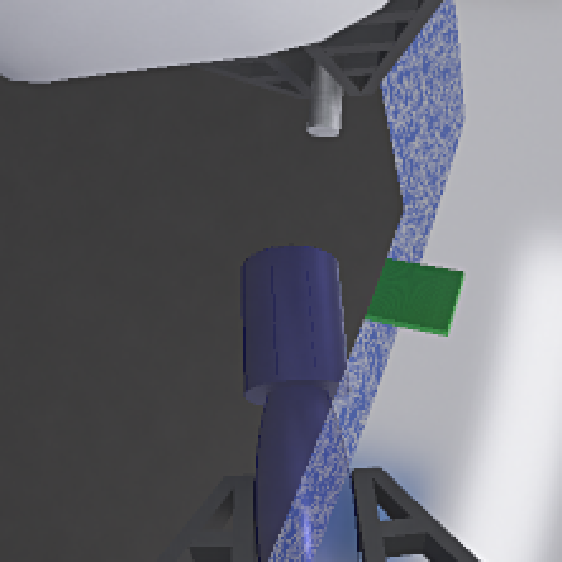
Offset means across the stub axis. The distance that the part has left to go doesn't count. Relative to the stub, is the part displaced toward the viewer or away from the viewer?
Away from the viewer
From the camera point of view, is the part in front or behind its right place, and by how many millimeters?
Behind, 3 mm
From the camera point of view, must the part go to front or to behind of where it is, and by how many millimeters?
To front, 3 mm
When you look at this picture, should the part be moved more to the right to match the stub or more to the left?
right
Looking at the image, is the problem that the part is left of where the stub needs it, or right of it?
It's left of it.
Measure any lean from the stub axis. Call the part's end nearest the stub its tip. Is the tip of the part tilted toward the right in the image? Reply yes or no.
no
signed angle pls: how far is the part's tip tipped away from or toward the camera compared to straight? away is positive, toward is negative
+19°
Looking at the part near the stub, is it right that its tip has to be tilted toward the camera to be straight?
Yes
